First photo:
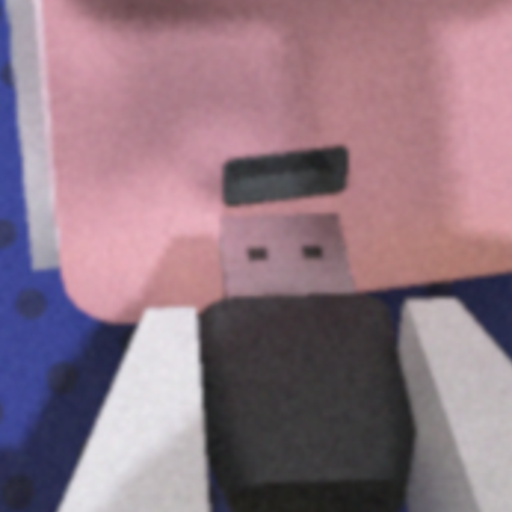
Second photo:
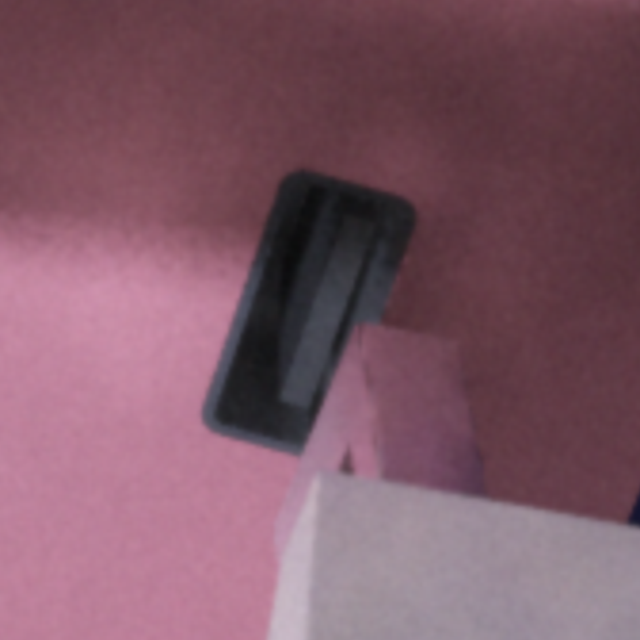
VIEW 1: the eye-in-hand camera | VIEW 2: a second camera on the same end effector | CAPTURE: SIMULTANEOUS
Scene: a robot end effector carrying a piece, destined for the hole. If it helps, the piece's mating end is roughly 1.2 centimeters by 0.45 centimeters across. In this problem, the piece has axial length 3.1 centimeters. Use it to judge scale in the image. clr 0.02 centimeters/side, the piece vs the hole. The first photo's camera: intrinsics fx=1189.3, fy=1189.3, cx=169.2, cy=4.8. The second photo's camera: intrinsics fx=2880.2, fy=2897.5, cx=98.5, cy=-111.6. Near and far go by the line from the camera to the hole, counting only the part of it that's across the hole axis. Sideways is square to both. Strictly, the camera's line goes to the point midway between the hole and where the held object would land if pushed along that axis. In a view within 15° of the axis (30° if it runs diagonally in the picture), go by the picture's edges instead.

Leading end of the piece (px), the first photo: (278, 229)
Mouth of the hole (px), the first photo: (285, 176)
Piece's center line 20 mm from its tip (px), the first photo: (301, 389)
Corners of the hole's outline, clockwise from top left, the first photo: (227, 163), (344, 149), (342, 189), (227, 203)
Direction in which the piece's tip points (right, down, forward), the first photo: [-0.02, -0.54, 0.84]
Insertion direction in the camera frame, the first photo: [-0.17, -0.42, 0.89]
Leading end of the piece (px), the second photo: (364, 433)
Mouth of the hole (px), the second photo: (307, 317)
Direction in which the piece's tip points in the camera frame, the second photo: [-0.02, -0.54, 0.84]
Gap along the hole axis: 4.7 mm
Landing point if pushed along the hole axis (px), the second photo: (361, 373)
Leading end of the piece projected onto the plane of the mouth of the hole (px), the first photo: (267, 203)
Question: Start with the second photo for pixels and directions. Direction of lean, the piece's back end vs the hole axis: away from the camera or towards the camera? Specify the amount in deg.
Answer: 11° away
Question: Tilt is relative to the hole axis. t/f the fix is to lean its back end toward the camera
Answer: true
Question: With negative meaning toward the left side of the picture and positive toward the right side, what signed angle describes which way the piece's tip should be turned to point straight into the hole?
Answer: +4°
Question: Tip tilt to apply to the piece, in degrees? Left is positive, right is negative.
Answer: -4°
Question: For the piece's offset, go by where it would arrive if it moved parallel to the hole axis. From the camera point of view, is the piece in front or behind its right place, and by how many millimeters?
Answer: Behind, 2.9 mm
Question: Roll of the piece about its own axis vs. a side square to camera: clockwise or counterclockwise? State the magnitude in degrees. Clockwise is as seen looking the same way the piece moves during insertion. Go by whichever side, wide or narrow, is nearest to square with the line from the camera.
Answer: 24° clockwise
